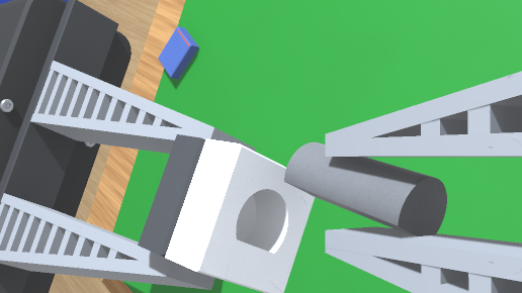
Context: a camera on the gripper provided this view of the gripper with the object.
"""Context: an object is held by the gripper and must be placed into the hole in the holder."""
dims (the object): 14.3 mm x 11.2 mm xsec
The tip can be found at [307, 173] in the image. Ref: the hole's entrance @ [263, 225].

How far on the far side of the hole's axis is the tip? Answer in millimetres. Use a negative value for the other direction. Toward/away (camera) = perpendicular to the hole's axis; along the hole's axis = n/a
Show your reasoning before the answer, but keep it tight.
Tip at [307, 173], hole at [263, 225]
Gap along the axis ≈ 3.8 mm
Pushed straight in, it lands at [294, 170]
Its miss has a component of 18.5 px farther from the camera
Scale that way ≈ 3.03 px/mm
Offset = 18.5 / 3.03 = 6.1 mm
Answer: +6.1
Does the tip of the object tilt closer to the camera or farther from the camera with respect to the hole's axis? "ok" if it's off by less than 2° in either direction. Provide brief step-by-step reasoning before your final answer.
Tip at [307, 173]
20 mm back along its center line: [384, 200]
If it were straight, that would be at [389, 188]
The difference has a component of 0.5 px closer to the camera
At about 3.0 px/mm, that's 0.5 / 3.0 = 0.2 mm
Its back end leans asin(0.2 / 20) = 1° that way, so its tip points farther from the camera
Answer: ok
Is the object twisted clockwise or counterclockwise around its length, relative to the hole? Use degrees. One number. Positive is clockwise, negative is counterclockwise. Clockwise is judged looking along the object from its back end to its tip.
+1
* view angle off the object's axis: 50°
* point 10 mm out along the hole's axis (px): [298, 235]
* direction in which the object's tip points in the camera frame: [-0.50, -0.23, 0.83]
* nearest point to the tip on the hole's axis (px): [275, 228]
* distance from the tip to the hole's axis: 14.9 mm
